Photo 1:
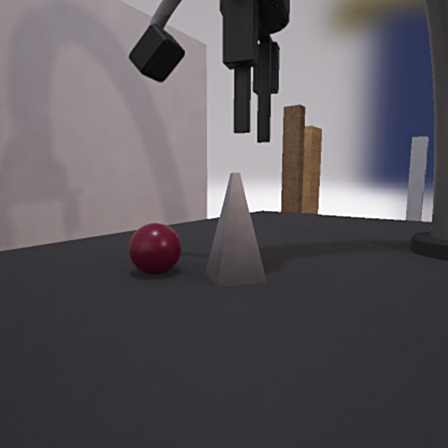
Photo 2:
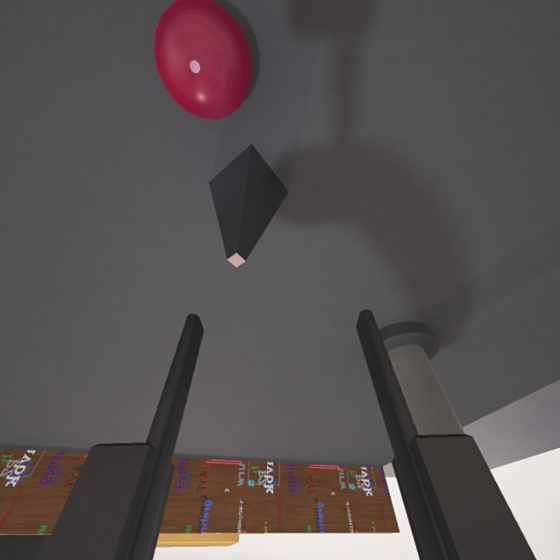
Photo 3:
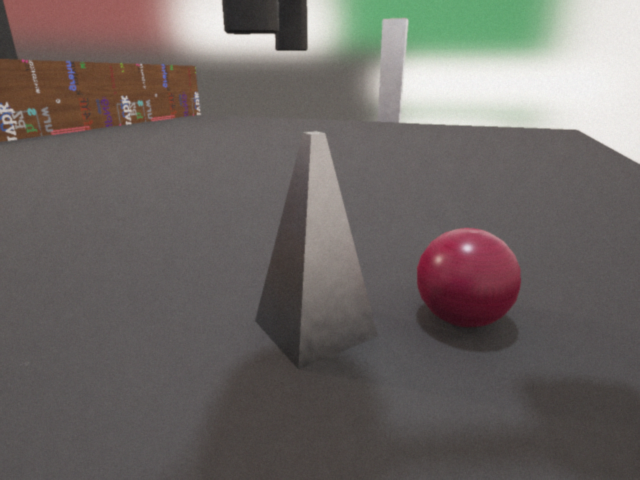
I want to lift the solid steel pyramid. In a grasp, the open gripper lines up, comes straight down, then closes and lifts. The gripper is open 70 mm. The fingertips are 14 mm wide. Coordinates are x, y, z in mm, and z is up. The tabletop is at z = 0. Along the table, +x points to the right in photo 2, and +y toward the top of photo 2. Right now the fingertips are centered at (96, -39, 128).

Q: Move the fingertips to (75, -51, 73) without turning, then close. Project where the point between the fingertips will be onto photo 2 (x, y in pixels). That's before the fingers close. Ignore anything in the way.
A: (246, 267)

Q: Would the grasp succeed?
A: No
